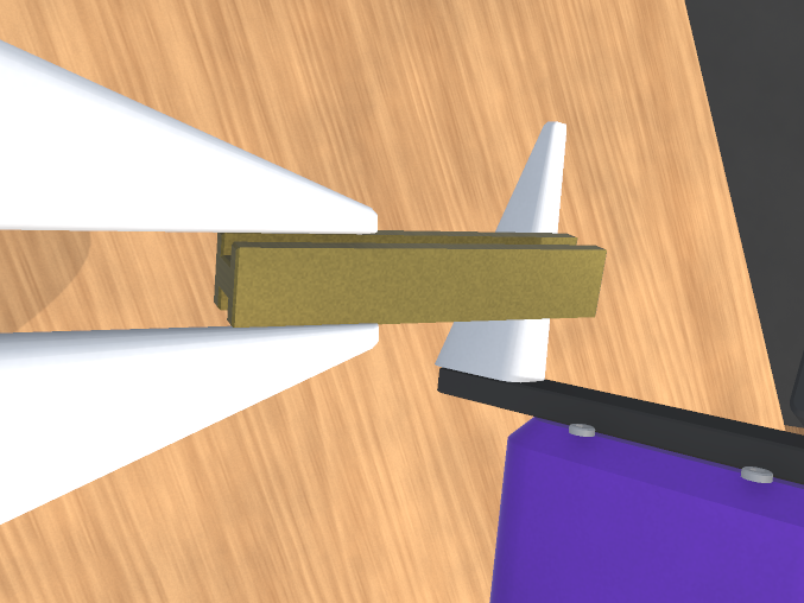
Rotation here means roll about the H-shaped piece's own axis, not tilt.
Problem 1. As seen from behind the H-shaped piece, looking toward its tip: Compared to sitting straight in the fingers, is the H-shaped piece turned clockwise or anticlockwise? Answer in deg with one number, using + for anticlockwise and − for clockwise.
-16
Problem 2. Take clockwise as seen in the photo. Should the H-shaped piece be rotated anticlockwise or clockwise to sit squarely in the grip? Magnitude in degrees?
Anticlockwise, 16 deg
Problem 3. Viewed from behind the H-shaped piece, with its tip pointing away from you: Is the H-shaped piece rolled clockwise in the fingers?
Yes
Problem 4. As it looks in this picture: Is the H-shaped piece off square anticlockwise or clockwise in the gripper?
Clockwise
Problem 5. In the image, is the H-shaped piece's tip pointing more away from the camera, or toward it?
Away
